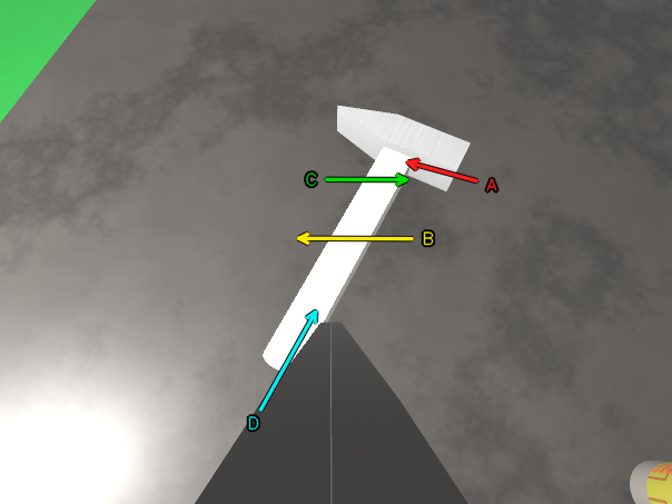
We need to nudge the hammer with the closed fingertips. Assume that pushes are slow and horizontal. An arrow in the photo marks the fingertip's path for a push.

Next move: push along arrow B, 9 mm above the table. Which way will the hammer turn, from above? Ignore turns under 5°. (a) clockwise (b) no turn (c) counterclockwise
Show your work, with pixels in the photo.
The push goes from [412, 238] to [298, 238].
In the photo, it goes mostly left.
The center of mass is at [401, 157]. Projected to the push's height, it's at [400, 161].
The push's line passes below the center of mass.
Pushing left, below the center of mass, turns it clockwise.
Answer: a
